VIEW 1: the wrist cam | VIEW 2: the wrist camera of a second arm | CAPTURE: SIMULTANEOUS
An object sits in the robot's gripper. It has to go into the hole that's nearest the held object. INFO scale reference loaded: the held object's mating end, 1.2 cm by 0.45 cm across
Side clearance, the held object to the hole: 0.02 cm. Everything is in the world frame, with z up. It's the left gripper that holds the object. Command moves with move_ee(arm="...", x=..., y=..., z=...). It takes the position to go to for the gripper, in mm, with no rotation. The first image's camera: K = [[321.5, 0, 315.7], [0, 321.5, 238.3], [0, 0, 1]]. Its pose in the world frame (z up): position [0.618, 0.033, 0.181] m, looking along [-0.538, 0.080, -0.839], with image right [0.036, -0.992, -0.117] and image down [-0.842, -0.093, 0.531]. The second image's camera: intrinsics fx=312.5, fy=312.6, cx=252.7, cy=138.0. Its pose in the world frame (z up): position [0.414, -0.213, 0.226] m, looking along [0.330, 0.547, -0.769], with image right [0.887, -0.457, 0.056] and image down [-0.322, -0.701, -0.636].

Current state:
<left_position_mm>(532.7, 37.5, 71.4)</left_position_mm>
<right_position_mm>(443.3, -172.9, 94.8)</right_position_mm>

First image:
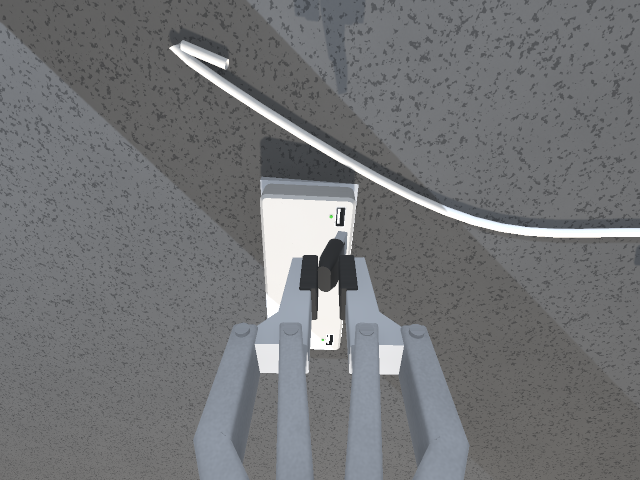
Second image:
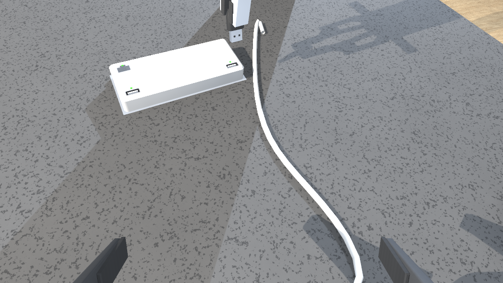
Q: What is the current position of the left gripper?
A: (532.7, 37.5, 71.4)
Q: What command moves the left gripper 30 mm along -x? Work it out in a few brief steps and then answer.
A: Now at (532.7, 37.5, 71.4)
Move by (-30.0, 0.0, 0.0)
x: 532.7 - 30.0 = 502.7
y: 37.5 + 0.0 = 37.5
z: 71.4 + 0.0 = 71.4
=> move_ee(arm="left", x=502.7, y=37.5, z=71.4)
